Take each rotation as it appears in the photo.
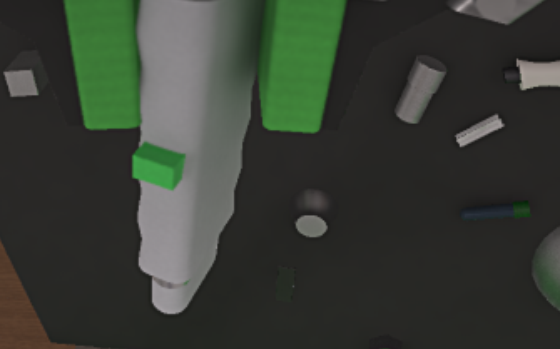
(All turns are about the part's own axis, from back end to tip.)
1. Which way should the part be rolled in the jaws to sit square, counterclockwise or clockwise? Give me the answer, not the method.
counterclockwise
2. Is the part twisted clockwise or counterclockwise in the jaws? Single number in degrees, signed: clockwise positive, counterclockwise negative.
+25
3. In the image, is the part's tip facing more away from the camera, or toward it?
away
